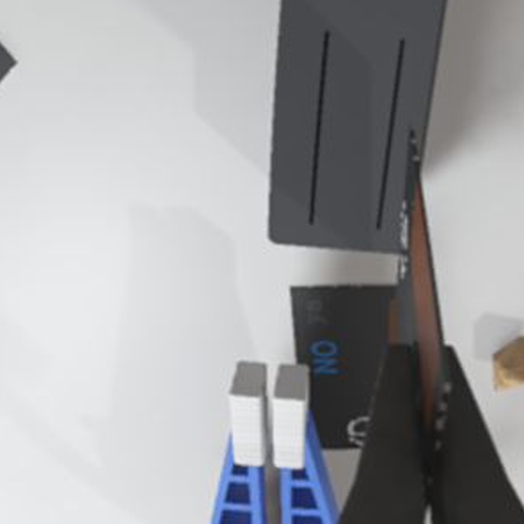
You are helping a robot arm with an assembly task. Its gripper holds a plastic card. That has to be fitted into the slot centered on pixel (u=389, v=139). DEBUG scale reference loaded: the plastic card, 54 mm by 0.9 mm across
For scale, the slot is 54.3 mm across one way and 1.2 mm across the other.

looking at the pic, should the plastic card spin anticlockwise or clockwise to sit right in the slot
clockwise

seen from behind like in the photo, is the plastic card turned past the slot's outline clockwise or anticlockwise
anticlockwise

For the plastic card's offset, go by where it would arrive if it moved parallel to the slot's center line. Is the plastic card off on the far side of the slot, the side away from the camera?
Yes

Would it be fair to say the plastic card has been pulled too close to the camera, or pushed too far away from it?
pushed

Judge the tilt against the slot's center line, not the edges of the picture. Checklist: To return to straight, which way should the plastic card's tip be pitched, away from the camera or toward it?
The tip should be pitched 4° away from the camera.

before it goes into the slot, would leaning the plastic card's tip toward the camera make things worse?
yes

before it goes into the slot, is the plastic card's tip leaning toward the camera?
yes

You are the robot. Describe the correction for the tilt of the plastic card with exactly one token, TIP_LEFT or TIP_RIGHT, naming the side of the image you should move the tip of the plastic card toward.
TIP_LEFT

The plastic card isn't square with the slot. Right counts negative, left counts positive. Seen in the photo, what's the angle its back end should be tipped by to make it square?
-2°

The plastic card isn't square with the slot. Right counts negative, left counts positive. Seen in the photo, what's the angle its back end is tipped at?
2°
